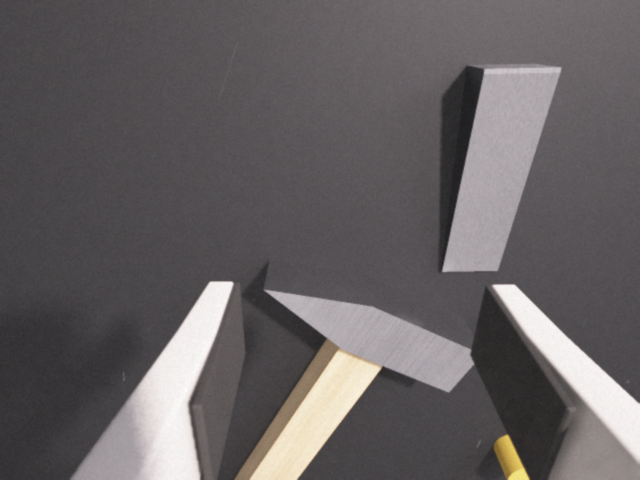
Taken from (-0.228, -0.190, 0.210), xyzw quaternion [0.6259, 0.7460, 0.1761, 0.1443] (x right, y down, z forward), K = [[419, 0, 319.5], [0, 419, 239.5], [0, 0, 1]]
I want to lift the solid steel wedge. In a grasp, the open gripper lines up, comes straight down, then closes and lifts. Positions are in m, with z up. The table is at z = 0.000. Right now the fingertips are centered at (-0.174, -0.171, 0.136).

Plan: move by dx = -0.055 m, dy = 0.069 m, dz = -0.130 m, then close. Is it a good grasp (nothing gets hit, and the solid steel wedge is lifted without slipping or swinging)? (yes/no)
yes

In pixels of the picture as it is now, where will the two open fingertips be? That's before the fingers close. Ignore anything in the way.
(454, 65) and (566, 67)

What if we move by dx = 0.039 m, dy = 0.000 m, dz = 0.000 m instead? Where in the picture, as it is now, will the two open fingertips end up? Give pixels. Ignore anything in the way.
(228, 441) and (425, 442)

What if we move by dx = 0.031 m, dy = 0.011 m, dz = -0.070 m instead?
(291, 277) and (418, 278)
